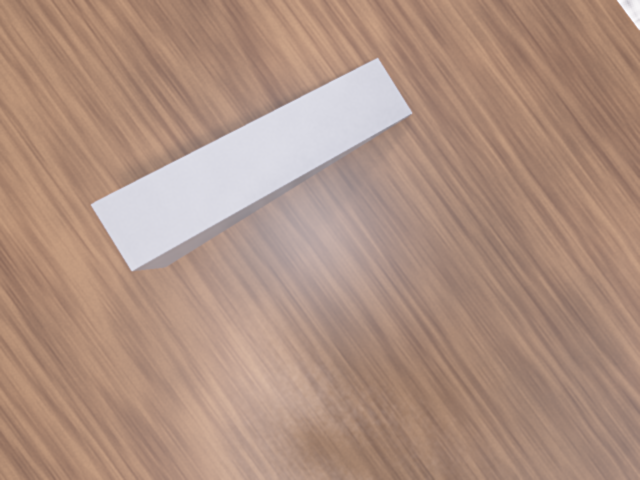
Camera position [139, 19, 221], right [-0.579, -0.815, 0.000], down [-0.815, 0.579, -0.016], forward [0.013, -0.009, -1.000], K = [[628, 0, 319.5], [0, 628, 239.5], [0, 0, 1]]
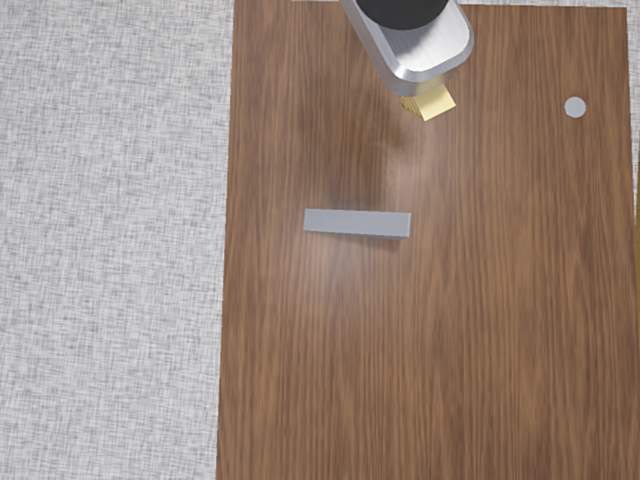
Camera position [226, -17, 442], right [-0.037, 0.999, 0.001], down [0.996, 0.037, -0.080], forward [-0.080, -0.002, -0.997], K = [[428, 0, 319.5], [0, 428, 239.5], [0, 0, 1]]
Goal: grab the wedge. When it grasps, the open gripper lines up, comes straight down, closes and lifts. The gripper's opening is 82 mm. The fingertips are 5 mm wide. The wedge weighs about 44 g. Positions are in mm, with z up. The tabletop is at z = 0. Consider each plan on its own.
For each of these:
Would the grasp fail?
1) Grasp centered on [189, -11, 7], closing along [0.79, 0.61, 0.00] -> Yes.
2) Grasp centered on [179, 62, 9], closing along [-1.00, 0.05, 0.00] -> No.
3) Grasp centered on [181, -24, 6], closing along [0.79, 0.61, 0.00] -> Yes.
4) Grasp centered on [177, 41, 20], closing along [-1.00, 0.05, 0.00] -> No.
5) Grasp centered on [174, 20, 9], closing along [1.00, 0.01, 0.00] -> No.
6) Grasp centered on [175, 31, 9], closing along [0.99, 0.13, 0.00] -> No.
